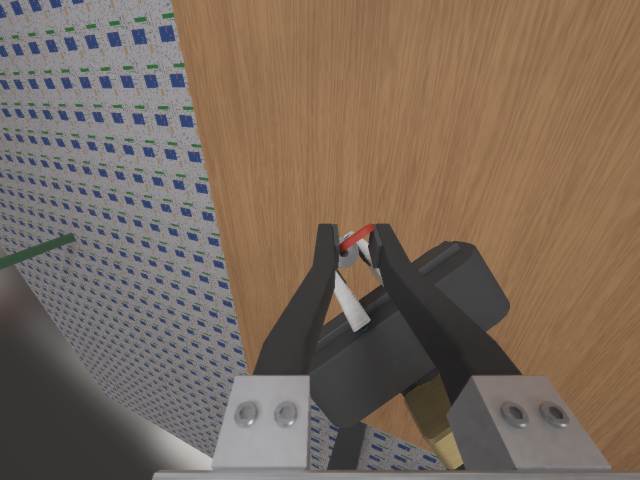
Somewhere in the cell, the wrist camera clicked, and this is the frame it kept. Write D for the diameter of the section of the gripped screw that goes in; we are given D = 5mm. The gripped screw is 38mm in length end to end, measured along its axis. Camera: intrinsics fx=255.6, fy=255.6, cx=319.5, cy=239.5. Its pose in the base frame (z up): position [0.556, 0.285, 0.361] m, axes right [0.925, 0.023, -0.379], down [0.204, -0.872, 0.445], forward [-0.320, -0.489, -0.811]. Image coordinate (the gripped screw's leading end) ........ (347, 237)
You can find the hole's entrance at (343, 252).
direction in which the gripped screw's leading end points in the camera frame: [0.00, -0.01, 1.00]
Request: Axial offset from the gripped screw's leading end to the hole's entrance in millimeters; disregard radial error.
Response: Unclear from nearly end-on: probably 0 to 9 mm. A look from the side would settle it.
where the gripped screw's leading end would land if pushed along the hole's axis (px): (347, 237)
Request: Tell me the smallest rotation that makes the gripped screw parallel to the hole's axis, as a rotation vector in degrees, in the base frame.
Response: [0, 0, 0]
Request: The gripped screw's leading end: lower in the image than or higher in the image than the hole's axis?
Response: higher
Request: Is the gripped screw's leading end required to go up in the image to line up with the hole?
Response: no
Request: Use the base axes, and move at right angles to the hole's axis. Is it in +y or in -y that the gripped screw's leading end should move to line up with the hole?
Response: -y
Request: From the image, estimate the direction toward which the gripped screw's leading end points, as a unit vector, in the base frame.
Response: [-0.32, -0.48, -0.81]
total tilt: 0.0 deg
